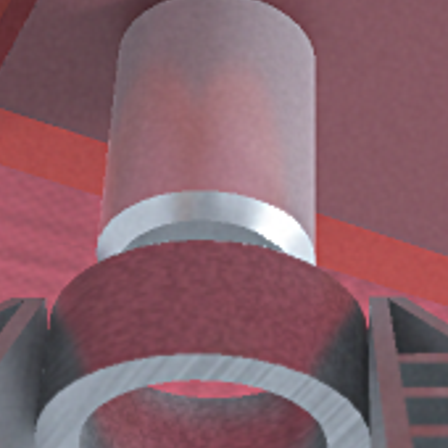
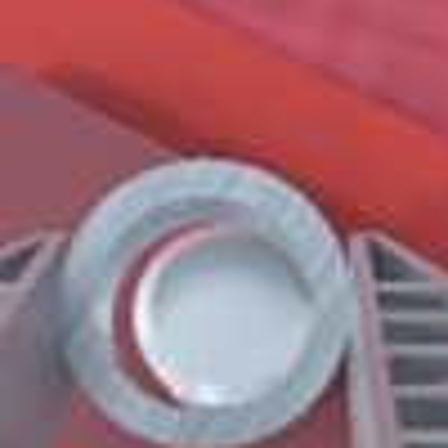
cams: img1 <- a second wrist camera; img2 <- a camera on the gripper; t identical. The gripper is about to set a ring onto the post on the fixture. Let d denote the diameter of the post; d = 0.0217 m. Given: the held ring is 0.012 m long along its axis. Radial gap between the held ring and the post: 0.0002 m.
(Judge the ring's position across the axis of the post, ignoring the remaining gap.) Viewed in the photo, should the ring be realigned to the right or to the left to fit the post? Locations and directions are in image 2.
Right

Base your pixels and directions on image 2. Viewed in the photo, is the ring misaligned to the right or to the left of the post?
Left

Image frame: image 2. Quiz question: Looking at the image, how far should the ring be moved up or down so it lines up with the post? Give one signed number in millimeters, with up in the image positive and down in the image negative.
+2.6 mm

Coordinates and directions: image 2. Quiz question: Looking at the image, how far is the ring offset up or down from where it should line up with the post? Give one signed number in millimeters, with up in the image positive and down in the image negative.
-2.6 mm

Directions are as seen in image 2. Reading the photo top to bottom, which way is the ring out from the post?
Toward the bottom
